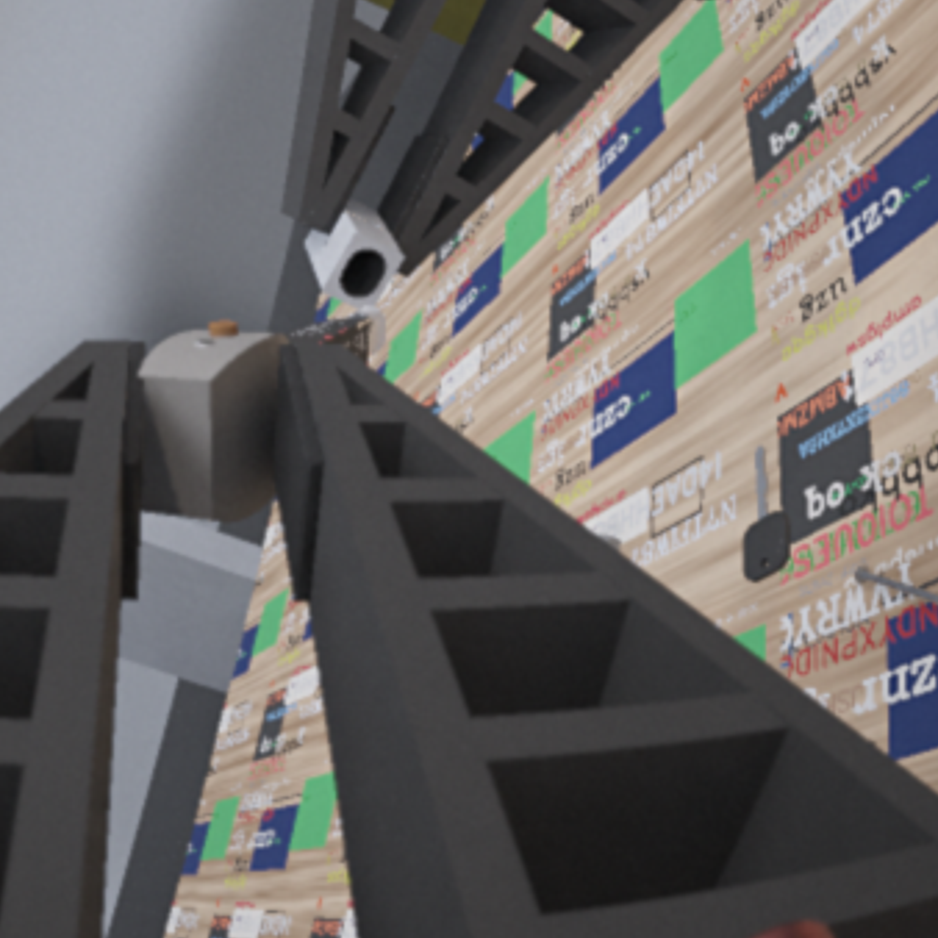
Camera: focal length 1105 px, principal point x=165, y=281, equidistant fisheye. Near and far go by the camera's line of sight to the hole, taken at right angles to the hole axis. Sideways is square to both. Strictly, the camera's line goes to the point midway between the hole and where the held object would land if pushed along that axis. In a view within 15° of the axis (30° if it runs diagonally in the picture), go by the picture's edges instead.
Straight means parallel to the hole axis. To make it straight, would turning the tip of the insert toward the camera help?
Yes
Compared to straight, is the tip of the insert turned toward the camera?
No
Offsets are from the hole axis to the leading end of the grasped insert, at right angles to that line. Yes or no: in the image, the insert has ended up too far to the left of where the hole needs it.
Yes
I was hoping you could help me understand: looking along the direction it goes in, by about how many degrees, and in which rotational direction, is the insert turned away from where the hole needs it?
31° counterclockwise
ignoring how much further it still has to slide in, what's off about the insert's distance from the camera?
it's too far
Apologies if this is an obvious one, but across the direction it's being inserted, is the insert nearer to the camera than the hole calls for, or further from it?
further
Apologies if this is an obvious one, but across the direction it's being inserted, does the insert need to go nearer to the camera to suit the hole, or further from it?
nearer
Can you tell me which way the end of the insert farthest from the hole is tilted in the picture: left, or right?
Left
